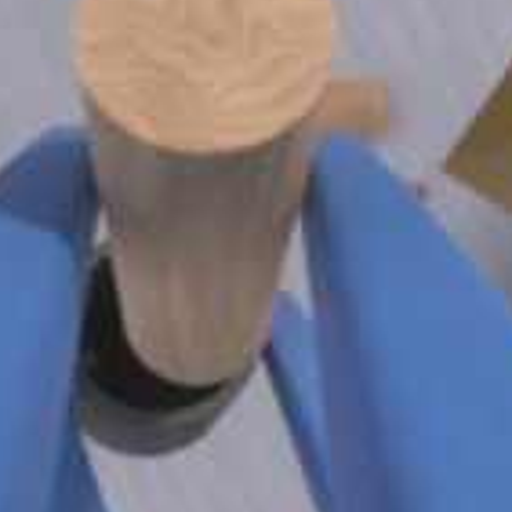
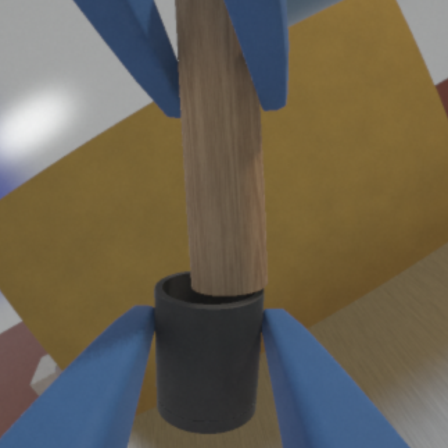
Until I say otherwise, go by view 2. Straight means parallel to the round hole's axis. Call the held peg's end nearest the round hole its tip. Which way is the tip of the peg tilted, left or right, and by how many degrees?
Right, 5 degrees
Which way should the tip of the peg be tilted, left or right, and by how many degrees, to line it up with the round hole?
Left, 5 degrees
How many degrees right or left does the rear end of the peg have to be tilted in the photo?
5° right.
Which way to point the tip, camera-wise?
Away from the camera.
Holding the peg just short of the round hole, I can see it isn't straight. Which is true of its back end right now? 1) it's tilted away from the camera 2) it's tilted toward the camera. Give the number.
1
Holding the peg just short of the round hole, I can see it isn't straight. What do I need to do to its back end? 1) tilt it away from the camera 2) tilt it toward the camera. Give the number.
2
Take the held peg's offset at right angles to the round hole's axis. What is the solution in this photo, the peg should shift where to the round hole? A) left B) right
A
